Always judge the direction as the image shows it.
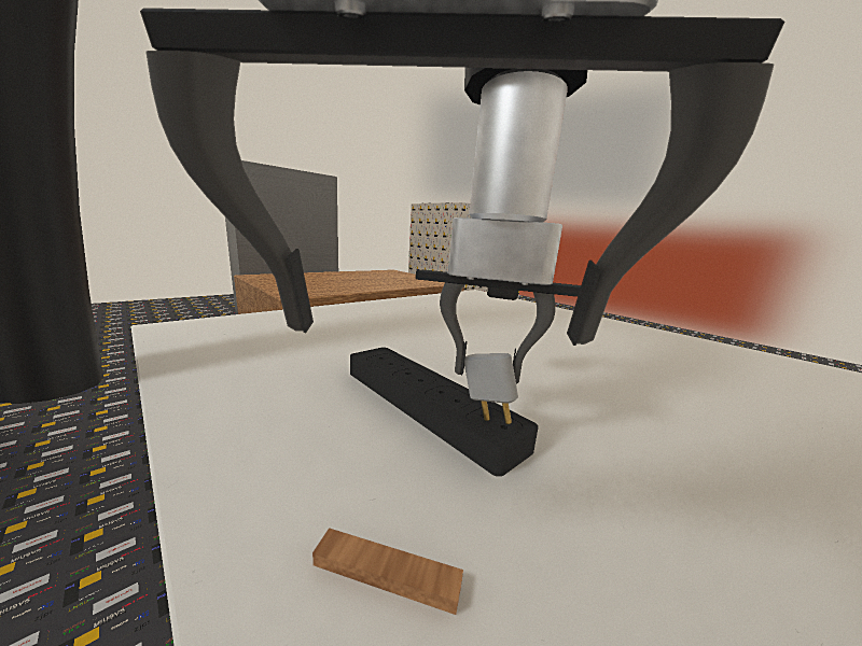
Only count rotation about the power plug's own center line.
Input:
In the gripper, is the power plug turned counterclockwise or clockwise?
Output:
clockwise
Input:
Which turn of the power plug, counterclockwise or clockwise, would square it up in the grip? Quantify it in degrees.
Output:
32° counterclockwise
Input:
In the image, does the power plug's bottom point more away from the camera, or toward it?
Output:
away
